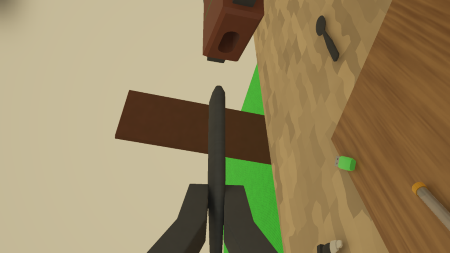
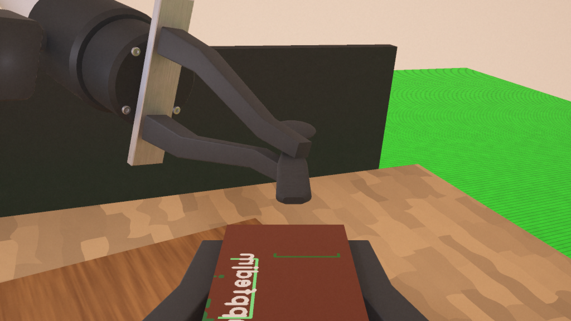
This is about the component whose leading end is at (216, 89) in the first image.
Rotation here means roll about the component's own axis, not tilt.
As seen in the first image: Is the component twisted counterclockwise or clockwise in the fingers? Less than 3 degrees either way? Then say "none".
clockwise

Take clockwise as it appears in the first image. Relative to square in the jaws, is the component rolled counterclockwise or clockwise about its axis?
clockwise

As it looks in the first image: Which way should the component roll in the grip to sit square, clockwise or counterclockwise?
counterclockwise
